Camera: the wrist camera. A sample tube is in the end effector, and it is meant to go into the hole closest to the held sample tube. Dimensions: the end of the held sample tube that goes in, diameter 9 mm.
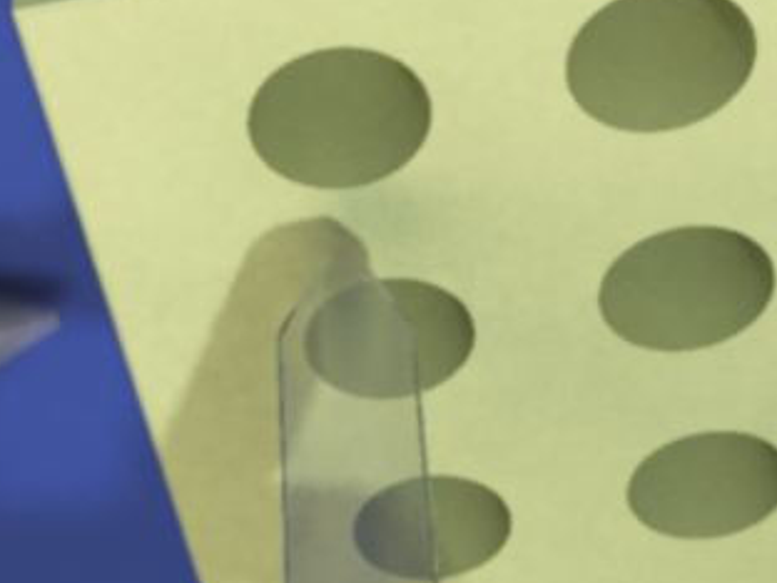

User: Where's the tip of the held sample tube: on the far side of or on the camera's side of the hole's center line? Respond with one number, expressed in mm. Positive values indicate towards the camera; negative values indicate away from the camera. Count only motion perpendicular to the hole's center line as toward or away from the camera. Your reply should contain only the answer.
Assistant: -7
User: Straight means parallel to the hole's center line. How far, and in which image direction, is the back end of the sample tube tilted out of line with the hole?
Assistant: 2° to the left
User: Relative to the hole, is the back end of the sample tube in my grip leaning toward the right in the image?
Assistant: No
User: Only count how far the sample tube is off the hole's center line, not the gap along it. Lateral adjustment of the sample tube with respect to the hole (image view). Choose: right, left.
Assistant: Right
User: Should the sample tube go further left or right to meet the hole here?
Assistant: right
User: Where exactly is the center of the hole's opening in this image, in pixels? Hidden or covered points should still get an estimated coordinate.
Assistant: (339, 119)
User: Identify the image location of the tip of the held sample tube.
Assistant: (341, 258)
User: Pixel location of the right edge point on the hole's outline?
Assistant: (432, 108)
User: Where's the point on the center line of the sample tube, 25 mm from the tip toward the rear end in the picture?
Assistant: (358, 539)
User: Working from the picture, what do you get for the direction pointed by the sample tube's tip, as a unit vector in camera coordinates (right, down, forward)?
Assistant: [0.06, -0.66, 0.75]
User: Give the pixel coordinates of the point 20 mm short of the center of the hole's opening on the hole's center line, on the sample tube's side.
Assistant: (364, 325)
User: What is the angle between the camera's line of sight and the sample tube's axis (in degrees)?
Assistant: 43°
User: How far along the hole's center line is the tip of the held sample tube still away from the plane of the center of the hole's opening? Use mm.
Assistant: 6 mm
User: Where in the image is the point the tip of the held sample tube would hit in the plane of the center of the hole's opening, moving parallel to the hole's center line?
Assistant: (334, 197)
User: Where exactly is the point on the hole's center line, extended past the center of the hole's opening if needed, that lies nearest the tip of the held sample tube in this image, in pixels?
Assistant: (346, 179)
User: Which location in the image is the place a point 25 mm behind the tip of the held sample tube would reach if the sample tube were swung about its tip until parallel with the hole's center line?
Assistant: (374, 539)
